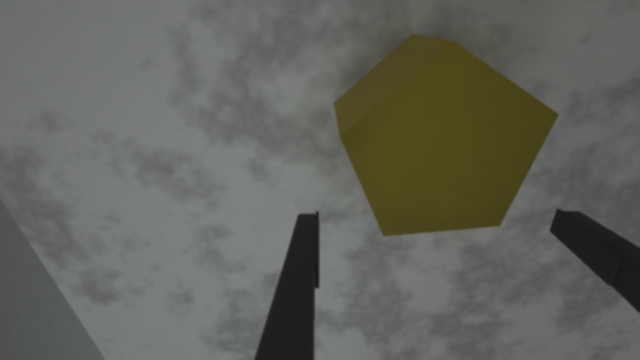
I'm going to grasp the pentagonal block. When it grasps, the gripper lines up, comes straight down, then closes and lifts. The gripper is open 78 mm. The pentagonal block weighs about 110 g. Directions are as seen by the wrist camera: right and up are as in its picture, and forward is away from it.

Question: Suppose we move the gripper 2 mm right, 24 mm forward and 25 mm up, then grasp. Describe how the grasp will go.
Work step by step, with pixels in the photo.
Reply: Open fingertips: (323, 152) and (516, 150)
Their height above the table: 14 mm
Way in: clear.
The fingers overlap it by 30 mm from their tips.
Width at the pads: 54 mm
Once gripped, the pads press on it about 20° from head-on.
Weight: about 110 g
Center of mass: (425, 135), 10 mm horizontally from the middle of where it's gripped
The pads can hold that.
Answer: It's held firmly, and lifts cleanly.
